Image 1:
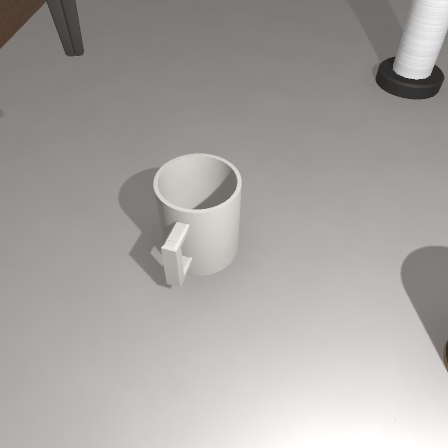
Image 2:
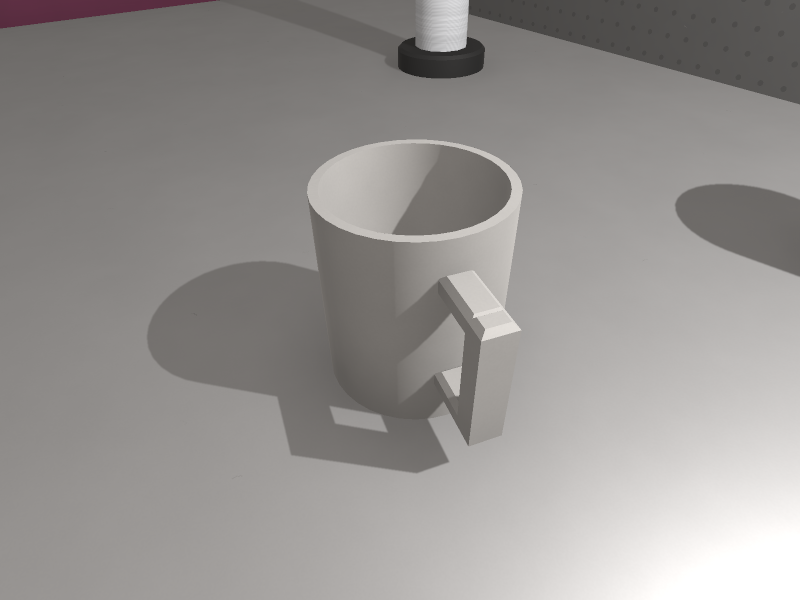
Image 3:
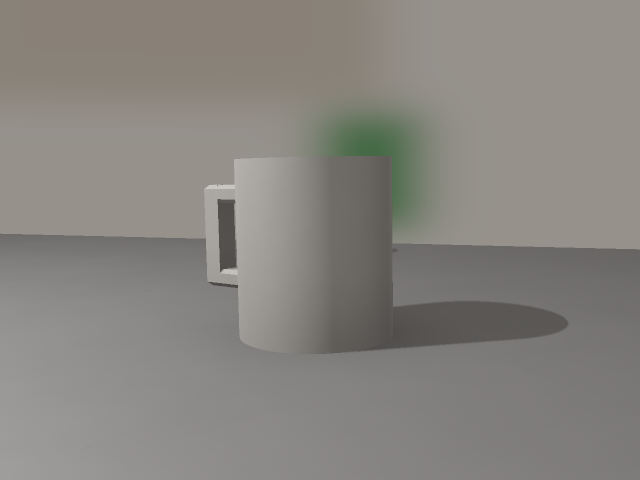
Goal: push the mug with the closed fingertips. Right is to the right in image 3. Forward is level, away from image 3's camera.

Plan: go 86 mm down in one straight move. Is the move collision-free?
Yes
